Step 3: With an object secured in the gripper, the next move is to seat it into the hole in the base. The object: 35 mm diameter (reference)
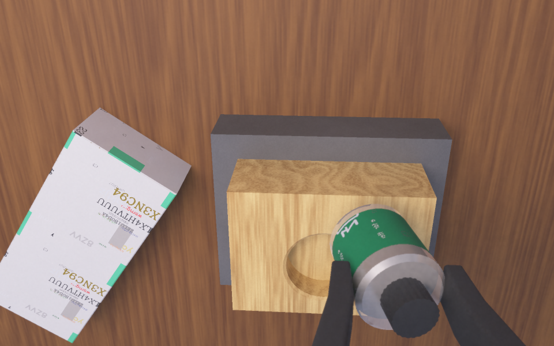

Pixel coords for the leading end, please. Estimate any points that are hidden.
(367, 236)
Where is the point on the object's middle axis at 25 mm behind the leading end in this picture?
(387, 270)
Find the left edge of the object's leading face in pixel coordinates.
(333, 243)
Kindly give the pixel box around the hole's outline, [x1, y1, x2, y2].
[286, 236, 362, 298]
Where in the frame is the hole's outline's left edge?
(286, 270)
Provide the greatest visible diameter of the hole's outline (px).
77
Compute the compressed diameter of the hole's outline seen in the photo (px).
62
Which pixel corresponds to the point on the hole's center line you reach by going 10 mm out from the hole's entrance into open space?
(324, 280)
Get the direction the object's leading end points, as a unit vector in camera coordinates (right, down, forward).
[-0.16, -0.42, 0.89]
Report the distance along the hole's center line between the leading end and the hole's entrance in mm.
17.5 mm
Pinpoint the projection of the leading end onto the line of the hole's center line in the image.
(324, 291)
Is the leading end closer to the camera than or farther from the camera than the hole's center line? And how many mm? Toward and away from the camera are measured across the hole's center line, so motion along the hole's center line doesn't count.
28.5 mm closer
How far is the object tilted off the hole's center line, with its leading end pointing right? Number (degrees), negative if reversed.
-13
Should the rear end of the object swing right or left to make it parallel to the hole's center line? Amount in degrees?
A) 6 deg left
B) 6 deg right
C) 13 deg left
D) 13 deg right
C
